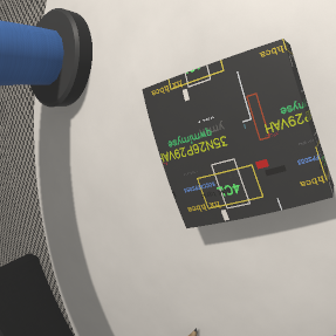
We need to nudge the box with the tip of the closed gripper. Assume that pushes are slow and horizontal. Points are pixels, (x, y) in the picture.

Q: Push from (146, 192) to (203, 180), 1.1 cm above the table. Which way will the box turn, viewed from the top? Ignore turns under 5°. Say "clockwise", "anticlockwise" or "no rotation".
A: anticlockwise
